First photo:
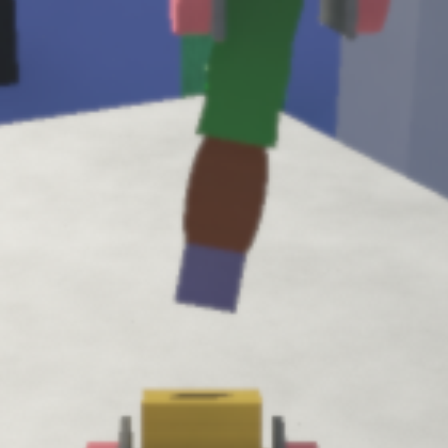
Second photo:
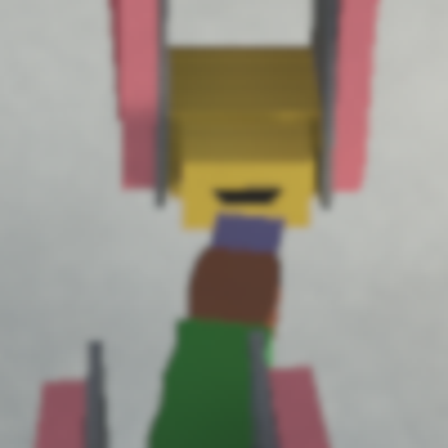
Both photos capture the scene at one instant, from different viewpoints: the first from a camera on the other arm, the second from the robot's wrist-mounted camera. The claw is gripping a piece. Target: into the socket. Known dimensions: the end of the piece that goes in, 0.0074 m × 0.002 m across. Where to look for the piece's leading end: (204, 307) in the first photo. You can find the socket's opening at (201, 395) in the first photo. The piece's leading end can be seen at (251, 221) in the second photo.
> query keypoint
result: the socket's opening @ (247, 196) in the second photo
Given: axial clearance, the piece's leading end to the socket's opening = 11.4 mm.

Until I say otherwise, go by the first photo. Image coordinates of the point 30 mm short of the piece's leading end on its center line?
(251, 53)
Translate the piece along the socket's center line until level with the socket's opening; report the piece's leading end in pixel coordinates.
(204, 402)
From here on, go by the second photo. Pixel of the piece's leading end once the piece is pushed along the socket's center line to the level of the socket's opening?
(245, 162)
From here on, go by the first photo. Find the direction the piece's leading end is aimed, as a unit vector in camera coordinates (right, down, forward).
[-0.18, 0.98, 0.09]
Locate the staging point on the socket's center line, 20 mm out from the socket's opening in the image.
(200, 232)
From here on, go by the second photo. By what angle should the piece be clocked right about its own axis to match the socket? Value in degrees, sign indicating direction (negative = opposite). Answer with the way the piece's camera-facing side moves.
0
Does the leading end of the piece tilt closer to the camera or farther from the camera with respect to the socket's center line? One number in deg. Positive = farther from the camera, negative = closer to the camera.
-1
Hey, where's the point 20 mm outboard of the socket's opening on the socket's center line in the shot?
(257, 305)
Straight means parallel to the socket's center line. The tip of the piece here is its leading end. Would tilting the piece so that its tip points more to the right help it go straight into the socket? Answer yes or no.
no
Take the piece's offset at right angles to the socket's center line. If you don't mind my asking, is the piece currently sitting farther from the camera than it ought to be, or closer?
closer
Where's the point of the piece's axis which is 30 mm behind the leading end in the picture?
(209, 412)
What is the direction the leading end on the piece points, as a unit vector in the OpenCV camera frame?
[0.12, -0.58, 0.80]
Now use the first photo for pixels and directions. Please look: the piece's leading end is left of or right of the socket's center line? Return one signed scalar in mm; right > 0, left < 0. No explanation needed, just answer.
+0.4
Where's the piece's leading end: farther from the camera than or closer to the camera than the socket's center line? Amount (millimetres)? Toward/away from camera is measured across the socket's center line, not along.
closer, 4.5 mm
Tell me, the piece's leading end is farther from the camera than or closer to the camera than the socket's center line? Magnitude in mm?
closer, 4.5 mm
